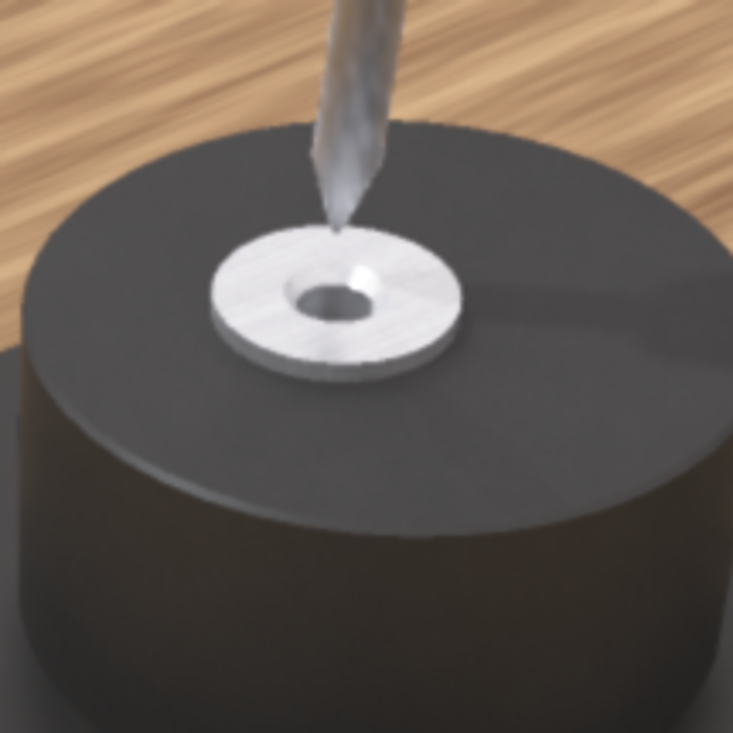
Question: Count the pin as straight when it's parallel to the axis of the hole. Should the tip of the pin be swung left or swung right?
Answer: It should be swung right.

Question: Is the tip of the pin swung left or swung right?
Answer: It's swung left.

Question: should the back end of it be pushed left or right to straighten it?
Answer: left

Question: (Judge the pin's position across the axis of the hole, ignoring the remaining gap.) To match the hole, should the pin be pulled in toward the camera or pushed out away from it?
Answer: Pulled in

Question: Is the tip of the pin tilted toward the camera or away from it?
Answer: away

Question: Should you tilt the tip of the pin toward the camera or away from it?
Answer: toward
